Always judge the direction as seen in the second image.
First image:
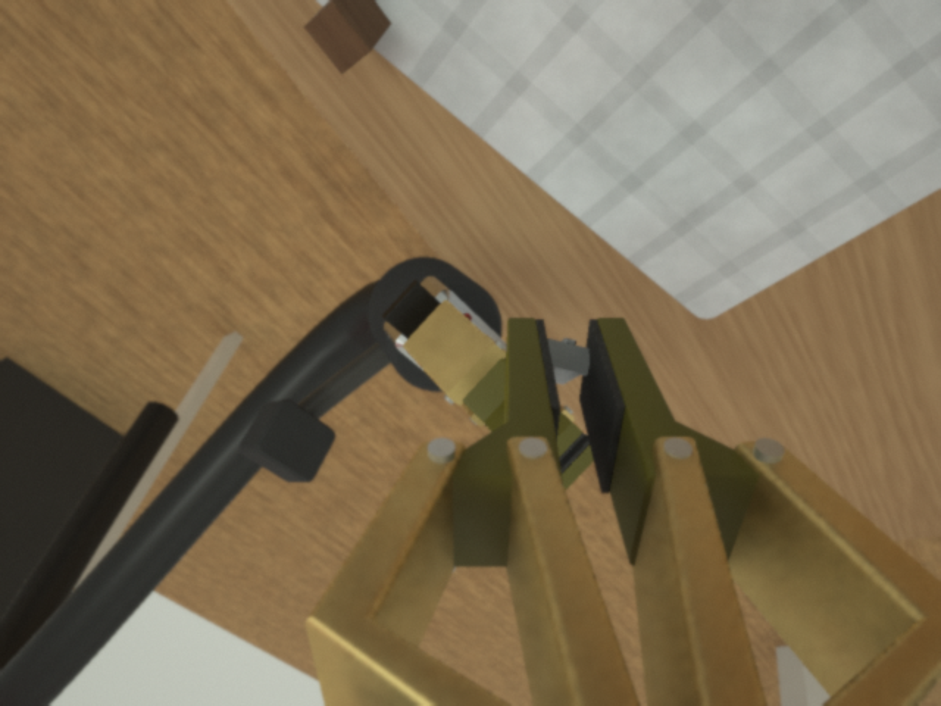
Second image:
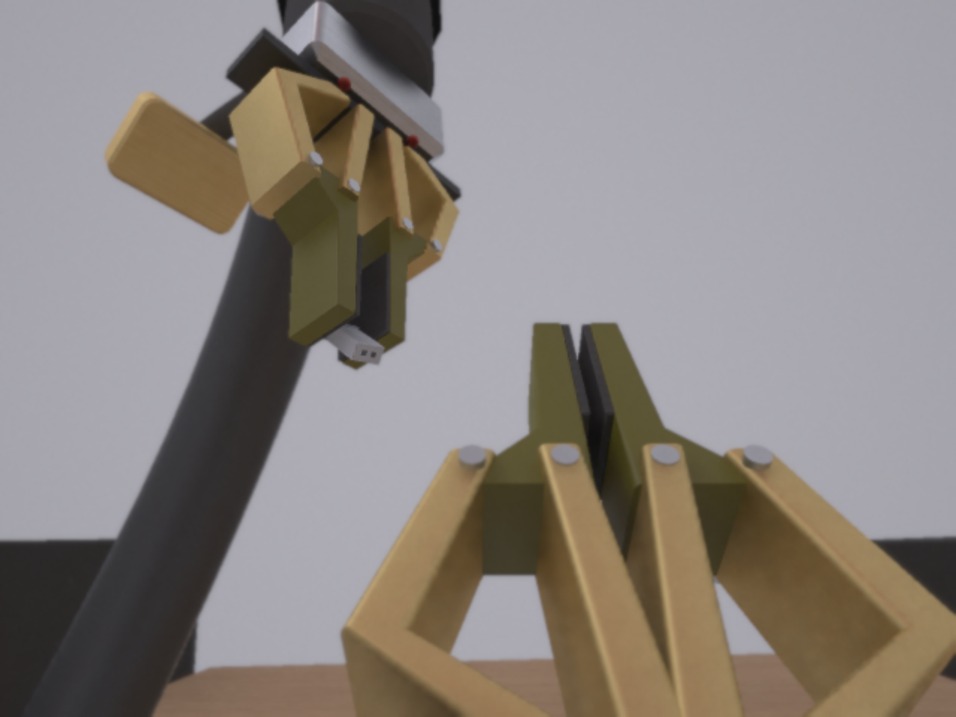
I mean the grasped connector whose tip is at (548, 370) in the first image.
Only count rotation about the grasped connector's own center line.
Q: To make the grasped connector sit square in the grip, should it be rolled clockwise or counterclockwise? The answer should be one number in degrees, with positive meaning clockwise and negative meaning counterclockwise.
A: 13

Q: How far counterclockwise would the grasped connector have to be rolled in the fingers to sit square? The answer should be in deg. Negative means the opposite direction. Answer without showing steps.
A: -13
